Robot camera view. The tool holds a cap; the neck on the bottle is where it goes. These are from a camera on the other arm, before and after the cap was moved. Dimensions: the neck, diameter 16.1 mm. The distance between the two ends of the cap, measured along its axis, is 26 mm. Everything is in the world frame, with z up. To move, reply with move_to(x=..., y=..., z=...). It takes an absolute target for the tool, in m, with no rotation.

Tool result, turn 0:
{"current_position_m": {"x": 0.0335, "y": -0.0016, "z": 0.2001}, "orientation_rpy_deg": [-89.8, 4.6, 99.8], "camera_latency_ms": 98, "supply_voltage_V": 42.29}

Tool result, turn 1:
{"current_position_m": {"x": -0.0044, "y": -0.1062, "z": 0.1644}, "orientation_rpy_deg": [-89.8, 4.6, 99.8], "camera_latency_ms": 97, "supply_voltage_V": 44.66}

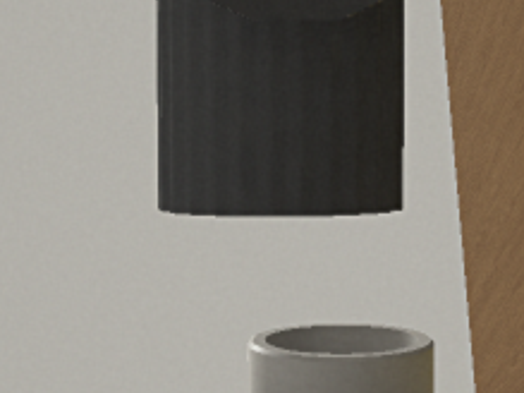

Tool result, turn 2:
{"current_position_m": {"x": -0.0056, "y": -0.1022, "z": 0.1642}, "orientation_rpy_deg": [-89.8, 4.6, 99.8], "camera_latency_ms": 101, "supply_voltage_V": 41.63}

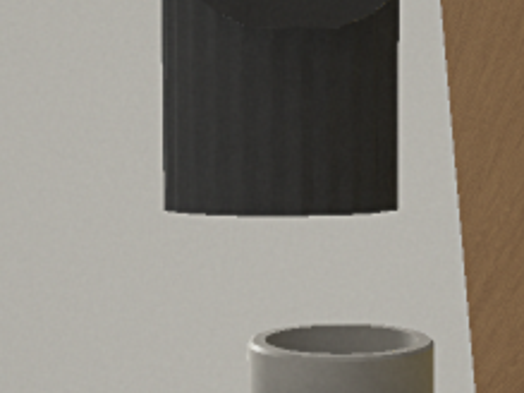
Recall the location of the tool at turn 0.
{"x": 0.0335, "y": -0.0016, "z": 0.2001}
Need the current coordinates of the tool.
{"x": -0.0056, "y": -0.1022, "z": 0.1642}
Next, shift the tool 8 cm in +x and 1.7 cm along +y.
move_to(x=0.0744, y=-0.0852, z=0.1642)
